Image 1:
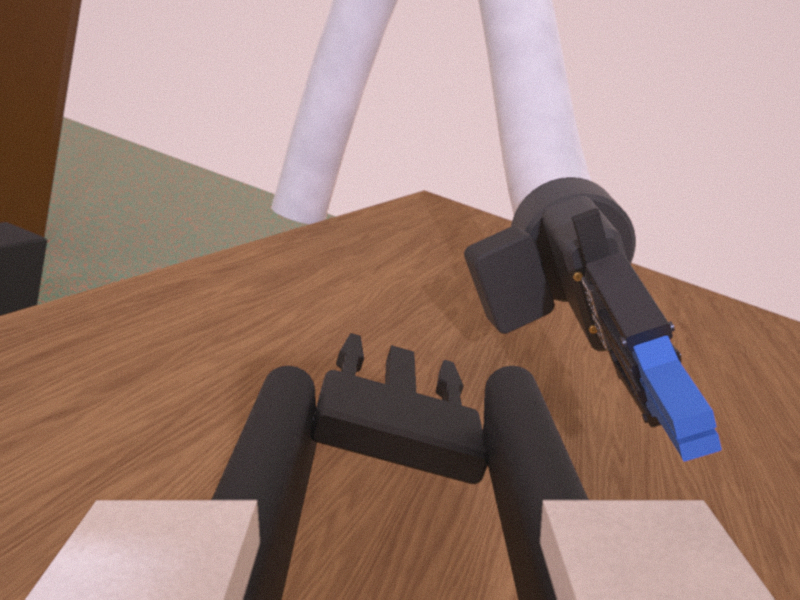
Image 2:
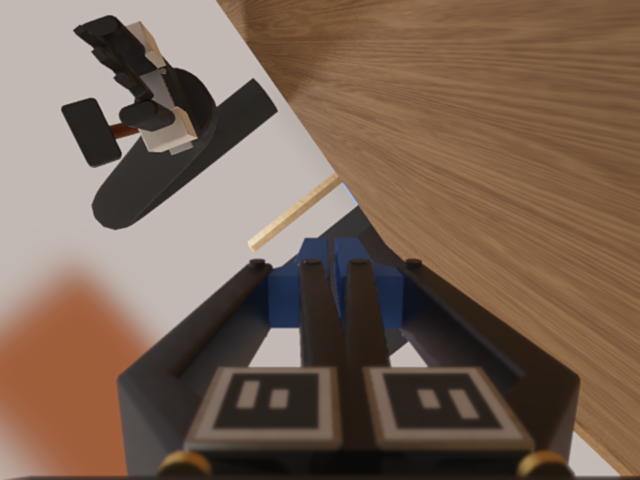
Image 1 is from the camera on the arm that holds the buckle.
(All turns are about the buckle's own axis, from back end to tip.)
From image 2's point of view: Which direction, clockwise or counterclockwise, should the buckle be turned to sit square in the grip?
Clockwise
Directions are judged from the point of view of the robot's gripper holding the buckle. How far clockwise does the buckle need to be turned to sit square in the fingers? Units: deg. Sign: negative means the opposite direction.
-17
